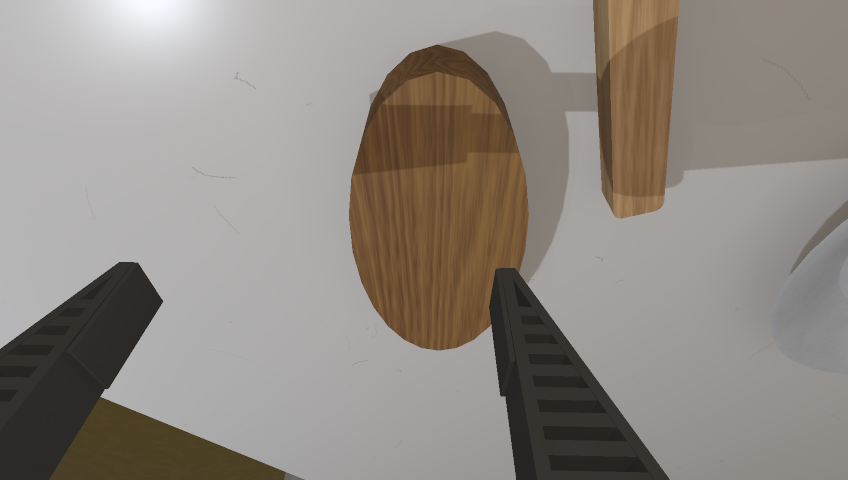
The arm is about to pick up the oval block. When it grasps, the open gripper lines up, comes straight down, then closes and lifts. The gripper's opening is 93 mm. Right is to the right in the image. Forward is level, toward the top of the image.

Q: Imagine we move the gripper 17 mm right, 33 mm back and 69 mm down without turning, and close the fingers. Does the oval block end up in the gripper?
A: No

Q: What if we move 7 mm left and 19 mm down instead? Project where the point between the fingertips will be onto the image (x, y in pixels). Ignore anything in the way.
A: (309, 239)

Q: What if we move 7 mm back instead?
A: (325, 302)

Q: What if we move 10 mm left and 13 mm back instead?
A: (294, 315)

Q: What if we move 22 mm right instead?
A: (401, 286)

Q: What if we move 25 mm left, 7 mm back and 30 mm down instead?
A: (270, 229)

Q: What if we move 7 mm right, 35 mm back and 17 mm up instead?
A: (353, 405)
